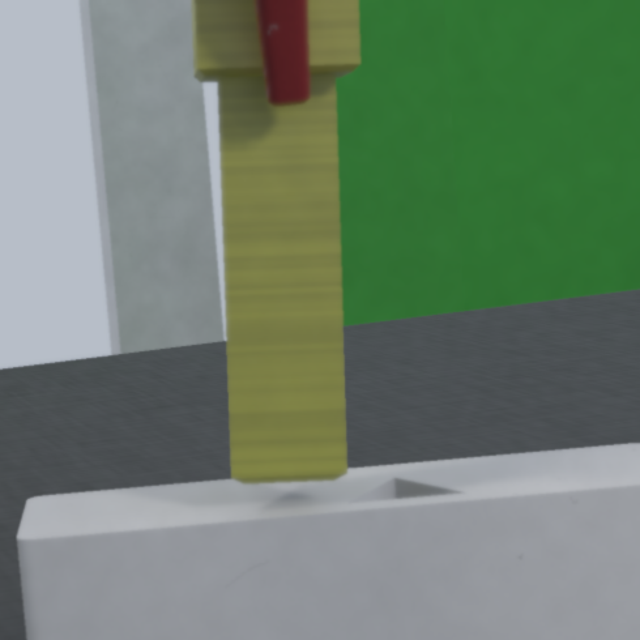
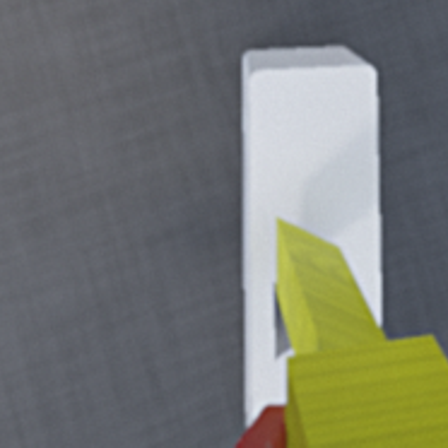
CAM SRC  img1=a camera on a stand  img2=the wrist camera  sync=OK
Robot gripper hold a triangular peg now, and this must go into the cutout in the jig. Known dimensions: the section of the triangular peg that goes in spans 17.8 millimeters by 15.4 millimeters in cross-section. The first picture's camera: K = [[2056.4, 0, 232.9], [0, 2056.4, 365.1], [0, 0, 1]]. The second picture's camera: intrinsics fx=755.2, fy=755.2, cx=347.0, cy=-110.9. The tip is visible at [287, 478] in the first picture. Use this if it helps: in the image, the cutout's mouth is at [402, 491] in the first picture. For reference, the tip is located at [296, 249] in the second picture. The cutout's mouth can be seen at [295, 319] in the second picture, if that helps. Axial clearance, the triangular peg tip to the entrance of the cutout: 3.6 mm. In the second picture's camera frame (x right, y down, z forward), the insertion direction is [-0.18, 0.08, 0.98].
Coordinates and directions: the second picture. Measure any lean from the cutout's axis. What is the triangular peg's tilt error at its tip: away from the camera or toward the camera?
The tip is off by 3° toward the camera.
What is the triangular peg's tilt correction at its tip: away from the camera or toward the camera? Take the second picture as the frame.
The tip needs 3° away from the camera.
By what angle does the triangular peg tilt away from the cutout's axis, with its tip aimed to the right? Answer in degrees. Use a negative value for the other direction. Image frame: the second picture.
-2
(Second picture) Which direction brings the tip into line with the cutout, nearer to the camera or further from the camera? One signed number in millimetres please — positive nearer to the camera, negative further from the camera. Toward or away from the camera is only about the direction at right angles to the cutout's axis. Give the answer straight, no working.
-17
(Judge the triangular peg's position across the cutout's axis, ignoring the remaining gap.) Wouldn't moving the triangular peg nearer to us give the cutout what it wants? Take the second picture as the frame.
No
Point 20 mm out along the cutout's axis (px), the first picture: [393, 364]
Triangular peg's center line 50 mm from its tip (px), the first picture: [276, 155]
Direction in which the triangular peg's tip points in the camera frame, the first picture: [0.03, 0.99, 0.10]
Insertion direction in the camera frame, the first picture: [0.08, 0.99, 0.15]
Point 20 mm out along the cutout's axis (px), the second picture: [306, 363]
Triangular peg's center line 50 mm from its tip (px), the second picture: [342, 373]
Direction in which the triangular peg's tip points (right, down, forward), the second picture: [-0.23, 0.03, 0.97]
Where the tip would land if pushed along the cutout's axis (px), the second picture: [295, 243]
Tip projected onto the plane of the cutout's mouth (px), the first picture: [289, 501]
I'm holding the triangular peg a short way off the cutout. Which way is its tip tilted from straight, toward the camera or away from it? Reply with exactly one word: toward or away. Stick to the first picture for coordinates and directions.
toward
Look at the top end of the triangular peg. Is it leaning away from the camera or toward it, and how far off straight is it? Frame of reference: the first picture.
Away from the camera, 3 degrees
